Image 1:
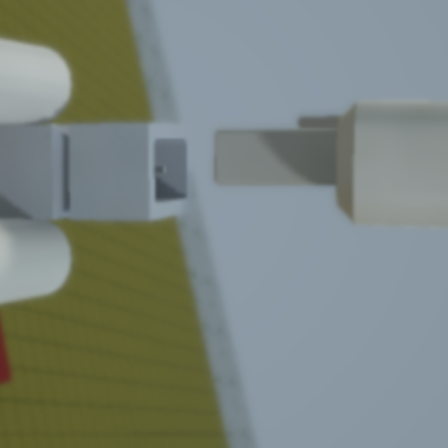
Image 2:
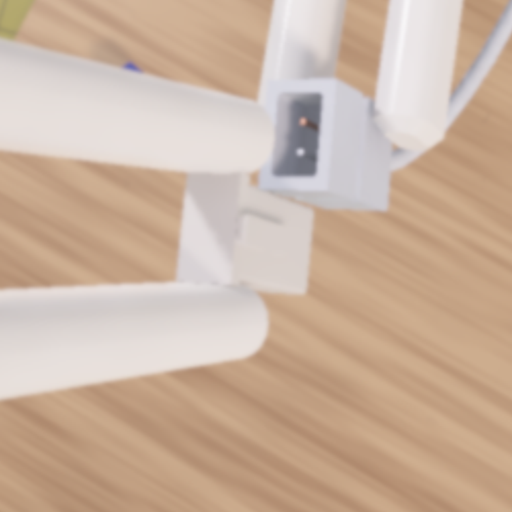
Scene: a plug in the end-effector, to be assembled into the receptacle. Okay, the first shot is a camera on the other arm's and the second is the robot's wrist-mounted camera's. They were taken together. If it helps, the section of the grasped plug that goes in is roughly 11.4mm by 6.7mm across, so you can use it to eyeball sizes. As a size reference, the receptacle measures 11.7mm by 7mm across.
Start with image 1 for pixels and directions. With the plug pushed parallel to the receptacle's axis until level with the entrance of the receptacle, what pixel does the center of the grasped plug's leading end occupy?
(210, 156)
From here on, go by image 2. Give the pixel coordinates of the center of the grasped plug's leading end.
(288, 250)
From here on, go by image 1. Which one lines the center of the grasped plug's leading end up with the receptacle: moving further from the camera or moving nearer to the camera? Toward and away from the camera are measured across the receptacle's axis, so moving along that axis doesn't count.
Nearer
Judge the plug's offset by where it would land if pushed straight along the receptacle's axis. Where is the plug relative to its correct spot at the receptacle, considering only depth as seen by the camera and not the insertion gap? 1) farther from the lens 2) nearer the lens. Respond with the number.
1
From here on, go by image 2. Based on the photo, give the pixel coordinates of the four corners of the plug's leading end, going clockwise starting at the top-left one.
(269, 207), (314, 208), (306, 294), (261, 292)
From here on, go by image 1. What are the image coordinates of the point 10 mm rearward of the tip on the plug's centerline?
(306, 155)
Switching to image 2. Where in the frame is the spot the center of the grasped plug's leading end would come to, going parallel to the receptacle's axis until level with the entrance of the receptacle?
(295, 251)
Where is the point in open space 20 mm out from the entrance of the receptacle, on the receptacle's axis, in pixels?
(223, 103)
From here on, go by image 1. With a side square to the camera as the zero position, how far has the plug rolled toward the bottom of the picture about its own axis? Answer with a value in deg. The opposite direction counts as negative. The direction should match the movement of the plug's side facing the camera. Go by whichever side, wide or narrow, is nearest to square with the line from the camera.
+1
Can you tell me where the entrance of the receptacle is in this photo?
(171, 169)
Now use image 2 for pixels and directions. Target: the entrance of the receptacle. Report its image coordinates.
(296, 134)
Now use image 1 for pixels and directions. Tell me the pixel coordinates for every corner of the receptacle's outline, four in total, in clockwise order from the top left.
(154, 138), (186, 138), (187, 198), (154, 203)
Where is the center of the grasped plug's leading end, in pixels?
(228, 156)
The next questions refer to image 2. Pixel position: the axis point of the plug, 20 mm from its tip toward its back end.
(210, 228)
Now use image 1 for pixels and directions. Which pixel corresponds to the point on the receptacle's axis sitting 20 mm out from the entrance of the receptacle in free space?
(350, 169)
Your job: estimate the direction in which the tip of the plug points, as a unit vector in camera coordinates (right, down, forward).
[-0.92, 0.00, 0.39]
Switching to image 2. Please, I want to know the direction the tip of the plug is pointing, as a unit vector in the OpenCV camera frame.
[0.41, 0.14, 0.90]
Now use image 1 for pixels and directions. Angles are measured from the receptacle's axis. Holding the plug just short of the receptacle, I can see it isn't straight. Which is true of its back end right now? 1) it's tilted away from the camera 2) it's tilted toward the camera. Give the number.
2
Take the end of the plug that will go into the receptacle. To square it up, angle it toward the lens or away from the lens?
Toward the lens
